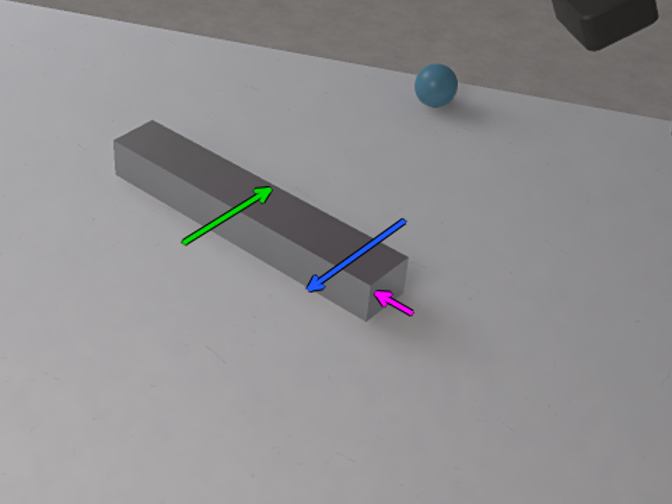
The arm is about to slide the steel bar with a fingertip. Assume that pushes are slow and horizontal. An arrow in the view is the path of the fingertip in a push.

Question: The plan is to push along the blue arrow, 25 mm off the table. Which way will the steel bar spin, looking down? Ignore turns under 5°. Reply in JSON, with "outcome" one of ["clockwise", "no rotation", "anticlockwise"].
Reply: {"outcome": "clockwise"}
